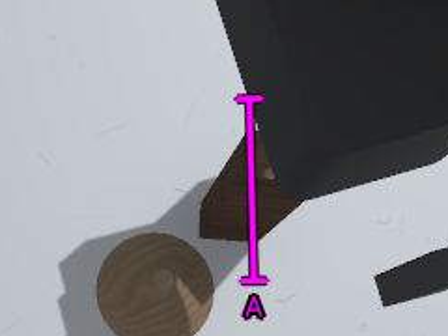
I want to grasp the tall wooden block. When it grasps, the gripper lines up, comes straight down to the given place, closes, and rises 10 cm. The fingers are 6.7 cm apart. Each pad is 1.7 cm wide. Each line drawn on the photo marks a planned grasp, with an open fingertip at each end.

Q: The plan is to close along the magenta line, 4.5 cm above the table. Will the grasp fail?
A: No
